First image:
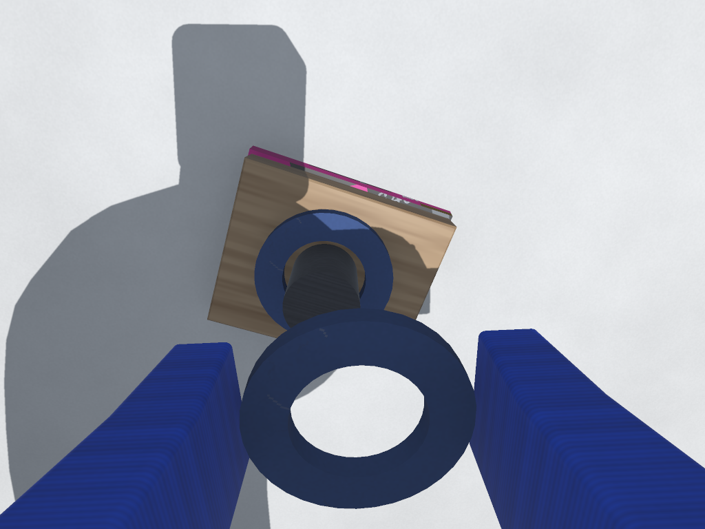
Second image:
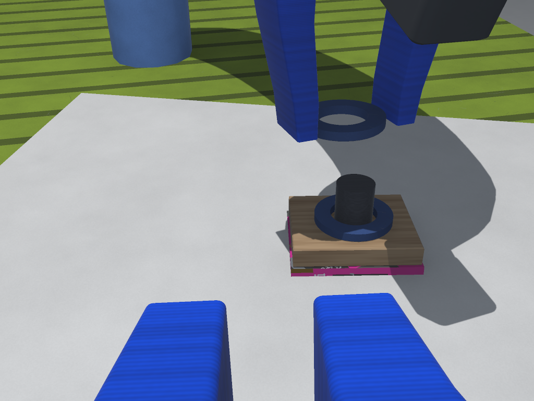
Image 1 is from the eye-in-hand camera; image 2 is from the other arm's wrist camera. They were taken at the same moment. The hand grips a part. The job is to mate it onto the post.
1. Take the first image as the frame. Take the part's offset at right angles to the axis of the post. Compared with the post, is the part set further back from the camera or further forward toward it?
Further back

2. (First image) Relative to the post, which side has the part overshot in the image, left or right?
Right
